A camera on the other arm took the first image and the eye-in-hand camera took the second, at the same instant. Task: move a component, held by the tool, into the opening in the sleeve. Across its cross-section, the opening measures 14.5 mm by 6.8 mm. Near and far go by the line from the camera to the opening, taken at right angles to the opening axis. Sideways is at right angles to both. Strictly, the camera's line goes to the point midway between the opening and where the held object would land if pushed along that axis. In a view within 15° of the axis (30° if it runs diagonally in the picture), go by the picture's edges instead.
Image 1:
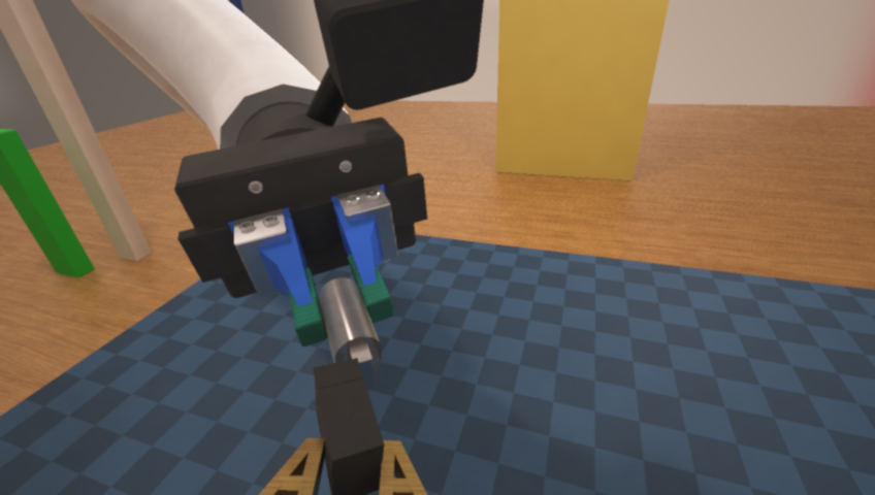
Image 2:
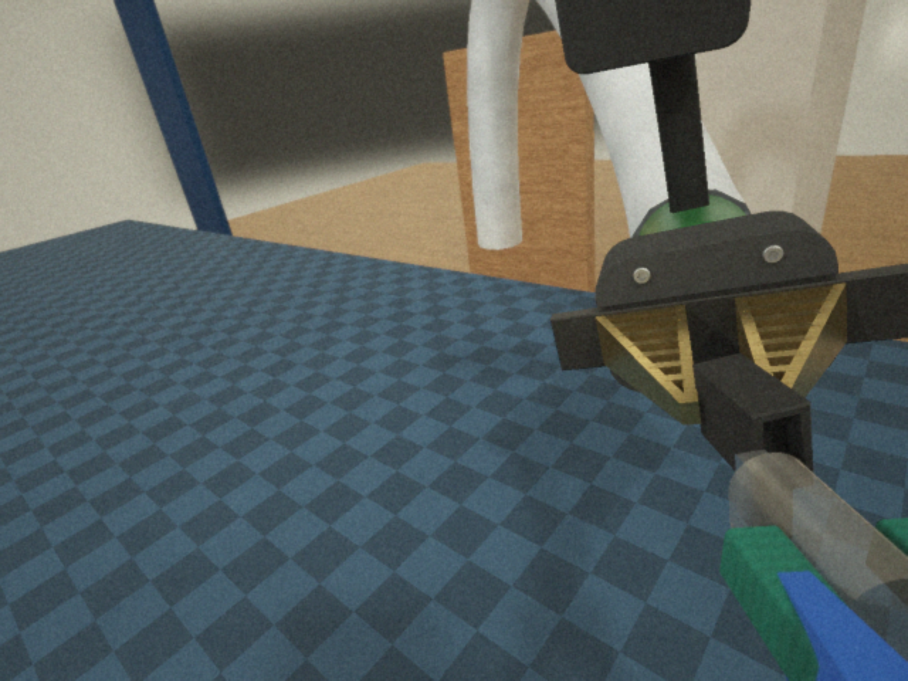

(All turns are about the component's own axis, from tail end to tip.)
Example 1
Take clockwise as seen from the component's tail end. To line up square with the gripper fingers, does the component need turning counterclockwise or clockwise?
clockwise
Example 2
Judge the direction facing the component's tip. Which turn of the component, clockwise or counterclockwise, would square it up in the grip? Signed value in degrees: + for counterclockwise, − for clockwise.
+8
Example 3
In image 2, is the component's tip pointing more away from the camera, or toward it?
away
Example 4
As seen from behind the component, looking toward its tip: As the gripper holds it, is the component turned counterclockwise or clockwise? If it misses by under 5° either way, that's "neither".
counterclockwise
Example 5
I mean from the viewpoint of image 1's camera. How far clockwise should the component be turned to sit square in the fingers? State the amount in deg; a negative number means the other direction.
-8
